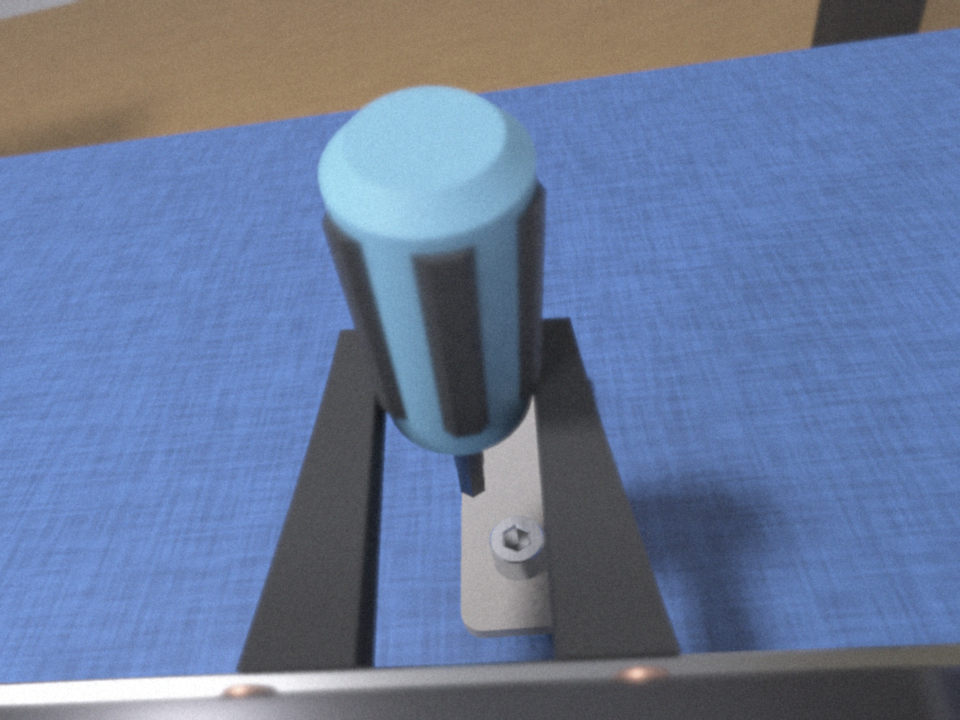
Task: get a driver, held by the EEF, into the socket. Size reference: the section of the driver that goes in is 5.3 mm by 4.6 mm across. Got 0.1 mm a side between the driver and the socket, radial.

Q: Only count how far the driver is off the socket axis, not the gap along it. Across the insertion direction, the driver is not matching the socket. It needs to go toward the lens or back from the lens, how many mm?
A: Toward the lens, 1.0 mm.

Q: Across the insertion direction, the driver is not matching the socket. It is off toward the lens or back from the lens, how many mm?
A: Back from the lens, 1.0 mm.

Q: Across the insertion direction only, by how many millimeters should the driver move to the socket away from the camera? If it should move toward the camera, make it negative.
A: -1.0 mm

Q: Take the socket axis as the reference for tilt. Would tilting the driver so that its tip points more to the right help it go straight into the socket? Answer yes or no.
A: yes

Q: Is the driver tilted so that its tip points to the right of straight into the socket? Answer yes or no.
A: no

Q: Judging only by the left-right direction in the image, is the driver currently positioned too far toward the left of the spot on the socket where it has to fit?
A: Yes

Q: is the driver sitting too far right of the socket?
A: no

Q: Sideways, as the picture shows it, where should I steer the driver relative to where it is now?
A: Further right

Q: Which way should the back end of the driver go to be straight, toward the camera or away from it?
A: Away from the camera, by 11°.
